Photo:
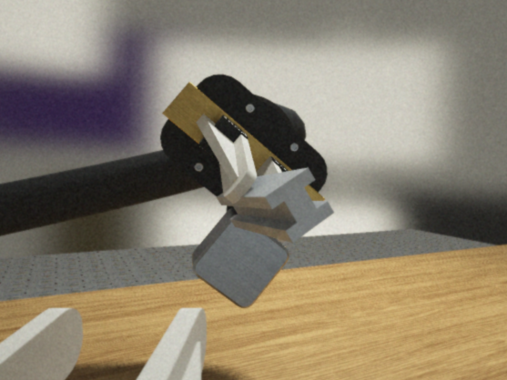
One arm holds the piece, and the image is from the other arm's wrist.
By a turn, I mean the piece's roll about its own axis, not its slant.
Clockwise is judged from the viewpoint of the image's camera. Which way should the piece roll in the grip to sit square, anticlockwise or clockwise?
Anticlockwise

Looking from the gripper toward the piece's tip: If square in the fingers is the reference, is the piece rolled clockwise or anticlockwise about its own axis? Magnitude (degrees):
Anticlockwise, 19°

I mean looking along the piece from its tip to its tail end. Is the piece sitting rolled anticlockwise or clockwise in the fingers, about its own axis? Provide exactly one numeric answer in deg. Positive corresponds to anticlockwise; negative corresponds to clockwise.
-19
